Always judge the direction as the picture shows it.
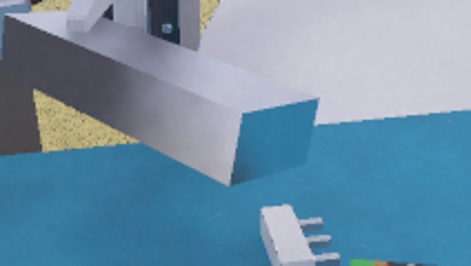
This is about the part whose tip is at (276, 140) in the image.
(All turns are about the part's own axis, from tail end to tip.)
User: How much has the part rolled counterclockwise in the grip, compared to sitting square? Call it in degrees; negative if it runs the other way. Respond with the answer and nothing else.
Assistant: -14
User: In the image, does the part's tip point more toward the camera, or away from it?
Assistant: toward
